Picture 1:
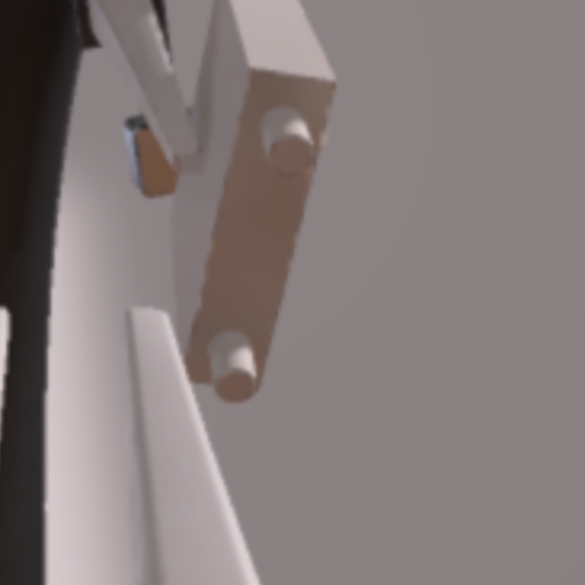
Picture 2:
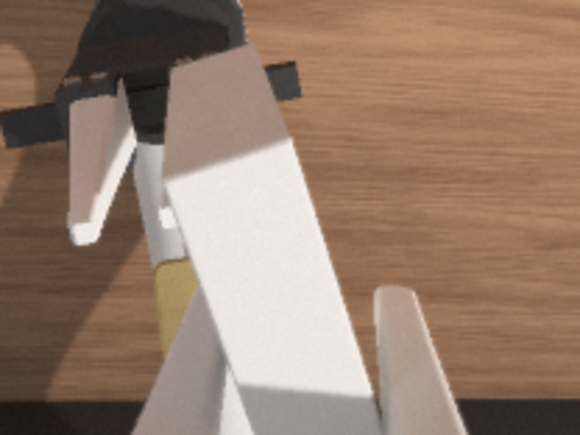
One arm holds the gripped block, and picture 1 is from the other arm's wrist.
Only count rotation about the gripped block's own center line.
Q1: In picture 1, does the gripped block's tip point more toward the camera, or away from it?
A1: Toward
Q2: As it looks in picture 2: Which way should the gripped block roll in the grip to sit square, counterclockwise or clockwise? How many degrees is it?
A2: 17.9 degrees clockwise
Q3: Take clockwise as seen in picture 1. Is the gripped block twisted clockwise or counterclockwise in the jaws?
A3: Clockwise
